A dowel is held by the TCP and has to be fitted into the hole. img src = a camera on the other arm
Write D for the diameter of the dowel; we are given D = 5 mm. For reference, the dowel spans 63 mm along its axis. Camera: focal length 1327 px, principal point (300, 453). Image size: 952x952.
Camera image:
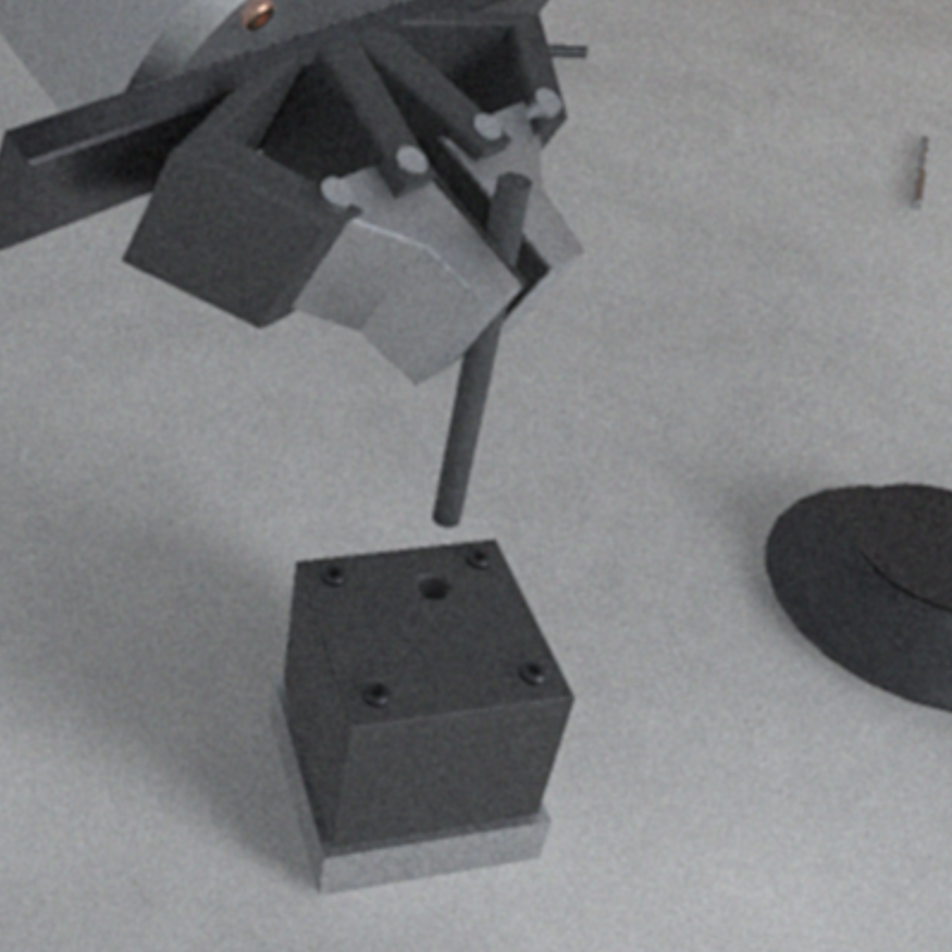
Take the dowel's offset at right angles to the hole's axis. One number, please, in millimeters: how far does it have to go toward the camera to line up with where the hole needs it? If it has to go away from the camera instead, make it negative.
+2 mm

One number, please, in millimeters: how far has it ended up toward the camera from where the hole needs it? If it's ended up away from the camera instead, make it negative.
-2 mm

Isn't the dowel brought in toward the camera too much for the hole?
No
